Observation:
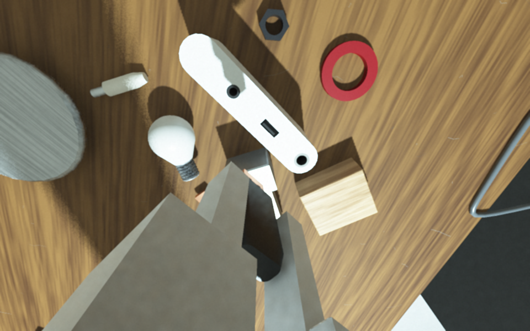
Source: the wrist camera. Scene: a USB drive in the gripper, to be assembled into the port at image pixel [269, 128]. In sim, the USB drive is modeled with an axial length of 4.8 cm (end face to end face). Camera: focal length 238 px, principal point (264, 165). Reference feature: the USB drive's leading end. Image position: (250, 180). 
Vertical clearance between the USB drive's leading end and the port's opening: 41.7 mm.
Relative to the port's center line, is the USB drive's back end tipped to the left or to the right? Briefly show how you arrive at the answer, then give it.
Tip at (250, 180)
30 mm back along its center line: (253, 221)
If it were straight, that would be at (249, 223)
The difference has a component of 3.5 px to the right
At about 3.03 px/mm, that's 3.5 / 3.03 = 1.2 mm
Its back end leans asin(1.2 / 30) = 2° that way, so its tip points to the left
=> Right

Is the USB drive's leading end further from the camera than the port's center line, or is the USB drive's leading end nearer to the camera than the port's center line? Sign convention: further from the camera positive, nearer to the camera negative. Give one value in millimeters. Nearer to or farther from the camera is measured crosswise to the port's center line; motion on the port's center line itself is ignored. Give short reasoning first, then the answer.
Tip at (250, 180), port at (269, 128)
Gap along the axis ≈ 41.7 mm
Pushed straight in, it lands at (251, 147)
Its miss has a component of 16.8 px further from the camera
Scale that way ≈ 1.61 px/mm
Offset = 16.8 / 1.61 = 10.4 mm
=> 10.4

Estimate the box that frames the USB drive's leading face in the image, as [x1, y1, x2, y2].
[237, 168, 263, 191]

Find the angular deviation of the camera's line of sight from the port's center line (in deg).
17°

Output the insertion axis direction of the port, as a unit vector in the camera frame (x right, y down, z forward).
[-0.05, -0.42, 0.90]

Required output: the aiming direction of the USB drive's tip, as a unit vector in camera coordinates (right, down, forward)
[-0.08, -0.40, 0.91]
